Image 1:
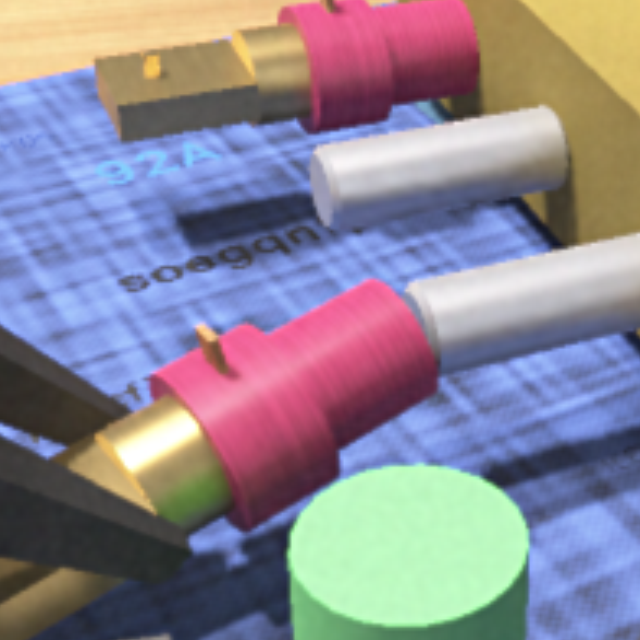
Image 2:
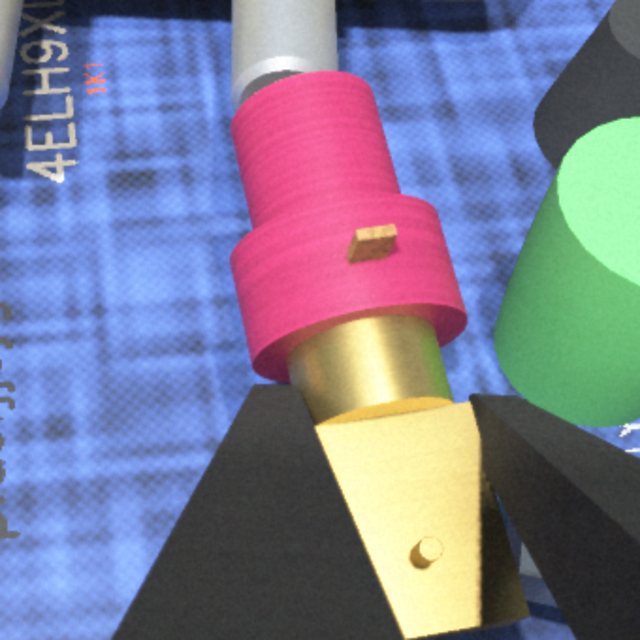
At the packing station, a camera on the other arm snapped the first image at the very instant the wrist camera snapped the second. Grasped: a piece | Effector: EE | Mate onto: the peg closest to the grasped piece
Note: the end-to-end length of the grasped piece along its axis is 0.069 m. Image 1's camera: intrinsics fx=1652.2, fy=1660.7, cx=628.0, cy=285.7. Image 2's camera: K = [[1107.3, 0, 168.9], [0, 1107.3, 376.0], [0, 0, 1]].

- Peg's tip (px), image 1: (414, 332)
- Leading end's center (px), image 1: (401, 337)
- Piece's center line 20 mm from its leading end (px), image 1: (283, 405)
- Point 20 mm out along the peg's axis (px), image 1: (282, 362)
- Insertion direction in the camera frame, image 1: [0.89, -0.20, 0.40]
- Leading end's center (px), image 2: (301, 113)
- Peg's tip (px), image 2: (284, 103)
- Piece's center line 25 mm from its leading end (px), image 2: (343, 283)
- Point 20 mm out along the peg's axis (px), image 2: (285, 220)
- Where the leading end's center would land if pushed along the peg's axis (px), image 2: (301, 98)
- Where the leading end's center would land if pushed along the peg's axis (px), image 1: (419, 333)

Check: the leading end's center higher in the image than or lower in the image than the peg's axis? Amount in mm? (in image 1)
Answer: 0.3 mm lower

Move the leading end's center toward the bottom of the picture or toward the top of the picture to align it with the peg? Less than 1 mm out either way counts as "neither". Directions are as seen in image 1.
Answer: neither

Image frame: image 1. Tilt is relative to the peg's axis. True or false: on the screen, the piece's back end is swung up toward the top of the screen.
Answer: False

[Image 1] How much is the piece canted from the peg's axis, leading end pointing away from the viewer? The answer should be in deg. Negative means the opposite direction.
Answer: 4.0

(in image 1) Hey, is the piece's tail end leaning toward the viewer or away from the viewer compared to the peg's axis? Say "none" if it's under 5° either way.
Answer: none

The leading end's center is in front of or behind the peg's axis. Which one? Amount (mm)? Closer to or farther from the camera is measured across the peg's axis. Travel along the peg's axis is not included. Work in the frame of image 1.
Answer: 2.4 mm in front

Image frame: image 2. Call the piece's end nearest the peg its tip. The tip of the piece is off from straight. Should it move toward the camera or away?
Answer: away

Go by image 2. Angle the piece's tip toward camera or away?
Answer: away
